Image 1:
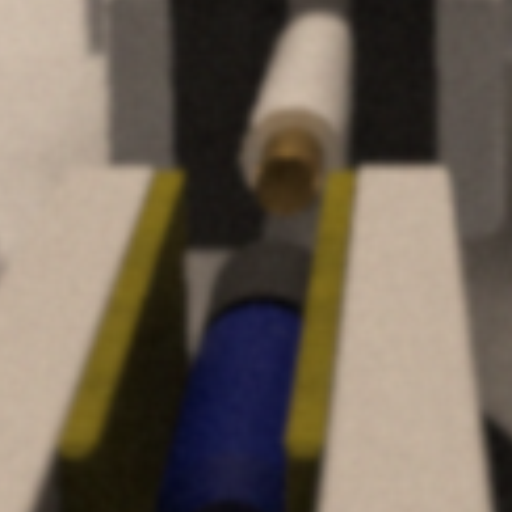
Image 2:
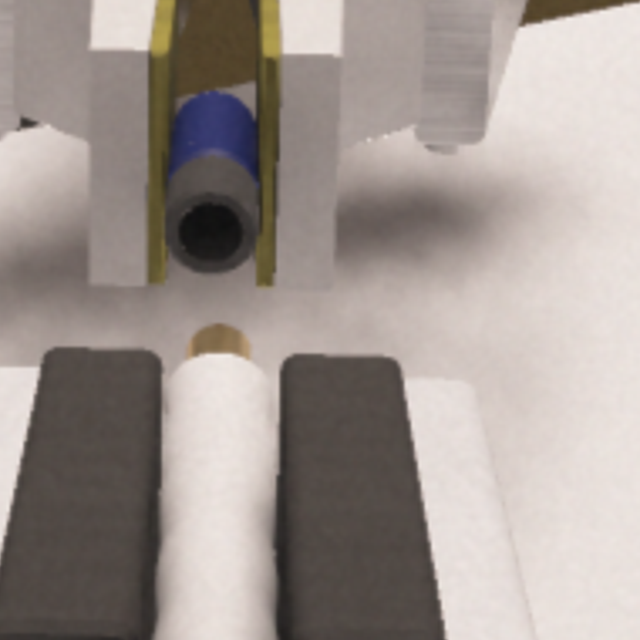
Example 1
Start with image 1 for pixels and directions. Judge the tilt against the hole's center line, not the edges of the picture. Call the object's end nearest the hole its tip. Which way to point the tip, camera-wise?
Away from the camera.

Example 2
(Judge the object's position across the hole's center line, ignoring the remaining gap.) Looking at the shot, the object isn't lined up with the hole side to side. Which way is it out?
Left

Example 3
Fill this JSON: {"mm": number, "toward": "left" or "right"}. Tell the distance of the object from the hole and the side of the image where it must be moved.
{"mm": 0.7, "toward": "right"}

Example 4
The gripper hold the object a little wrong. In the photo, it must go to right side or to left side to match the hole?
Right side

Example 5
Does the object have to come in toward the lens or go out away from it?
in

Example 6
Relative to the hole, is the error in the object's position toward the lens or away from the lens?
Away from the lens

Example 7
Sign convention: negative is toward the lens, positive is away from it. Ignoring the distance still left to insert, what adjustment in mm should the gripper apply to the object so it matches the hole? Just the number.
-1.3
